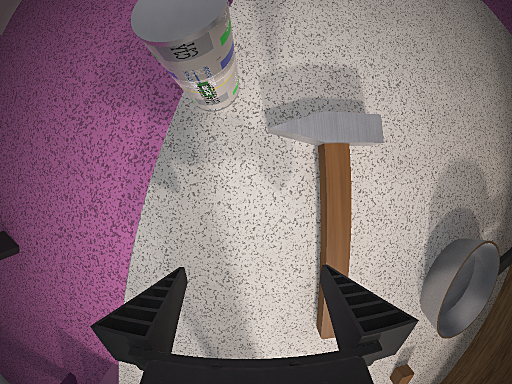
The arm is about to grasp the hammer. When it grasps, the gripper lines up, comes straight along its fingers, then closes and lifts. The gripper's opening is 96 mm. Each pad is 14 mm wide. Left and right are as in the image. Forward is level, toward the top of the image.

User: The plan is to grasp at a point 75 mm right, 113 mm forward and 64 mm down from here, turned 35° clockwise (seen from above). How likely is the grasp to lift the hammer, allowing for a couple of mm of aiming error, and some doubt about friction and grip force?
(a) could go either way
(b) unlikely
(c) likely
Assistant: a
